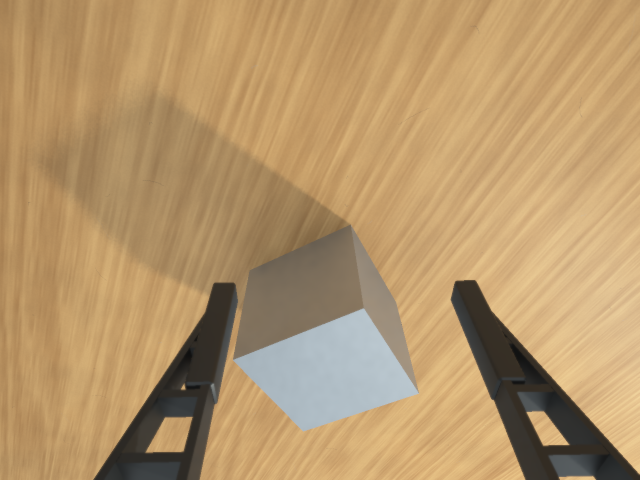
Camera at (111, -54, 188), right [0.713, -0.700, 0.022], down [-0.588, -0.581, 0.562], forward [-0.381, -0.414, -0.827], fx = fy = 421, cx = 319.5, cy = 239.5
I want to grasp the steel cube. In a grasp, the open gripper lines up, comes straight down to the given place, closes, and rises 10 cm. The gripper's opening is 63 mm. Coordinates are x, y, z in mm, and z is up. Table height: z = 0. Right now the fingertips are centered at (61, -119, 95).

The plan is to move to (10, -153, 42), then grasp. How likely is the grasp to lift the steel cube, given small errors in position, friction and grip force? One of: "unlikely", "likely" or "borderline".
unlikely

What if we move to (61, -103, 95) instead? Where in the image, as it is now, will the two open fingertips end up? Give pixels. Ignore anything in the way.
(192, 261) and (419, 259)

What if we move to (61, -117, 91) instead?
(233, 280) and (444, 278)

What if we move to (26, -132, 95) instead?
(201, 367) and (388, 365)

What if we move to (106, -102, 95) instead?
(304, 148) and (570, 147)

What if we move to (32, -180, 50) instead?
(313, 330) and (448, 328)
